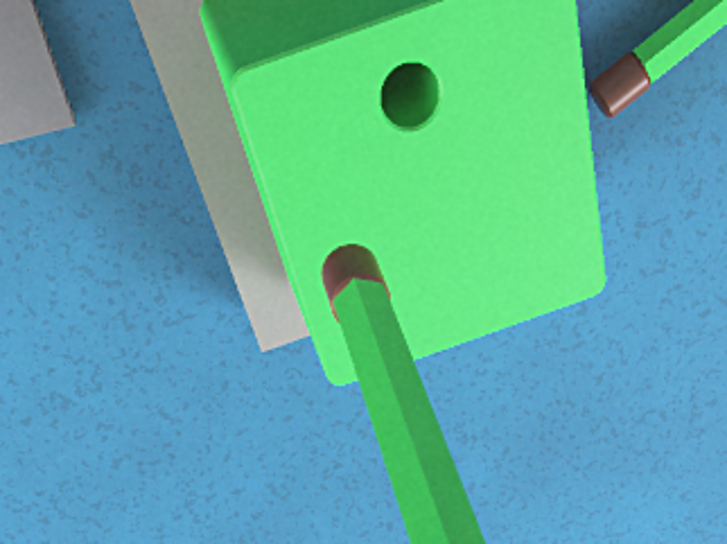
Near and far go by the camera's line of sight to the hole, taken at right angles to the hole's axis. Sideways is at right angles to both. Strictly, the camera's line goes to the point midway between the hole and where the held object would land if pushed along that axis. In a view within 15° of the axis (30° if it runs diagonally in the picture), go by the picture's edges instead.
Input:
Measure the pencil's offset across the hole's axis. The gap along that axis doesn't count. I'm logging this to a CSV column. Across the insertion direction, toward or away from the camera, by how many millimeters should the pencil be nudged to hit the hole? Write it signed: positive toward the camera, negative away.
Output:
5.5

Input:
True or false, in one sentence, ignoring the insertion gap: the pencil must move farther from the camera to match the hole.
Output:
False, it must not move farther from the camera.

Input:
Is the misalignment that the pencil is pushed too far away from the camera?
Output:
Yes

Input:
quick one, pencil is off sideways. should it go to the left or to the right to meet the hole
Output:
to the right

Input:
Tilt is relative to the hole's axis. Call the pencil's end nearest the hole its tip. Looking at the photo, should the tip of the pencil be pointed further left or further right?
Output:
It should be pointed further left.

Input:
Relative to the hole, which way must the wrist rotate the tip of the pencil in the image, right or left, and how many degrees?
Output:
Left, 3 degrees
